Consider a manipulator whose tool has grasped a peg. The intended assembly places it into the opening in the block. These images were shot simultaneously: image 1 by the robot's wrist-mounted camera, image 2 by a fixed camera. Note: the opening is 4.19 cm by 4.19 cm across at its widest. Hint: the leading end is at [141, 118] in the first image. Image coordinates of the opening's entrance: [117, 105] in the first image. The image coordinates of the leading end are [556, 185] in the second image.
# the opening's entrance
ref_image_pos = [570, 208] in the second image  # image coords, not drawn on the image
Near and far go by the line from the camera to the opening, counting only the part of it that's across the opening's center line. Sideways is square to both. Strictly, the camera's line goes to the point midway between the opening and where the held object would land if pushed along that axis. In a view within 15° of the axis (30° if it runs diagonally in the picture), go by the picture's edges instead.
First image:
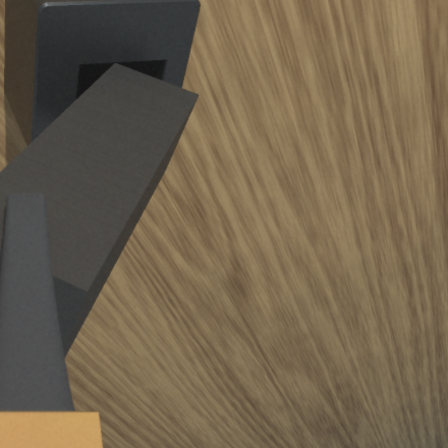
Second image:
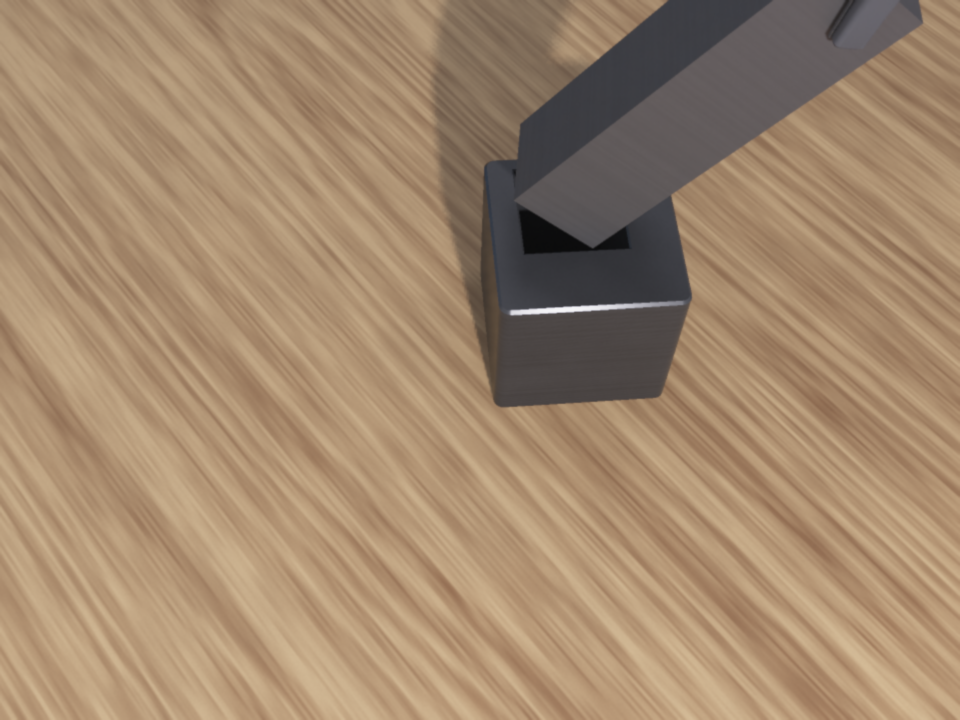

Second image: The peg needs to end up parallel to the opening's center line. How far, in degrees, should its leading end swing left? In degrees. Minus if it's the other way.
-37

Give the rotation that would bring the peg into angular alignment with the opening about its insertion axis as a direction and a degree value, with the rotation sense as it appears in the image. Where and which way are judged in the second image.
anticlockwise 10 deg

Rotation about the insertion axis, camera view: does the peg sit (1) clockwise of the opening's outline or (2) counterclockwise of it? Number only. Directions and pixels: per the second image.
1

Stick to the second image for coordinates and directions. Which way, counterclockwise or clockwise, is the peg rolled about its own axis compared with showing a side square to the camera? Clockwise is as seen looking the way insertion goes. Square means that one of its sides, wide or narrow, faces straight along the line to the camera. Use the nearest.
Counterclockwise

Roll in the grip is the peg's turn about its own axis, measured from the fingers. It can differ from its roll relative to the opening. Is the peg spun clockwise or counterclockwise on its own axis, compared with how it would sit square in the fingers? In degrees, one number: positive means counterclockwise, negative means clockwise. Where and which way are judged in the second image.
-11

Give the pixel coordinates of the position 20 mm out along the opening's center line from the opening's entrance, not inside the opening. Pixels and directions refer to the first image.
[131, 124]

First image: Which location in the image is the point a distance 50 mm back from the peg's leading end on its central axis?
[109, 162]

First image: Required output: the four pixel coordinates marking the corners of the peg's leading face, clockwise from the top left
[115, 62], [199, 94], [165, 170], [90, 139]

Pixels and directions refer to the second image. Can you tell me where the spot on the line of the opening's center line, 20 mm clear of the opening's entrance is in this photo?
[575, 176]

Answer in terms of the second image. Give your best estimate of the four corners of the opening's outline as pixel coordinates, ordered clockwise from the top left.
[513, 170], [615, 165], [630, 247], [524, 253]

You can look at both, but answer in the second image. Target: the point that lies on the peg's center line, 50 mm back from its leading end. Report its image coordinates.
[647, 117]

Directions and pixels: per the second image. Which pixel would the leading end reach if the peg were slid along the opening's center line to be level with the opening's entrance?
[553, 208]

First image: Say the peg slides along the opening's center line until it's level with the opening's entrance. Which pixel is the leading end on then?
[130, 105]

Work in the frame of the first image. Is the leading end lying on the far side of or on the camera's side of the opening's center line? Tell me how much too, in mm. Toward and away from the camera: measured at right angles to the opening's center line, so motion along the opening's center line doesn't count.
Far side, 4.8 mm

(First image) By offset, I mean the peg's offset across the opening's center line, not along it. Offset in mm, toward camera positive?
-4.8 mm
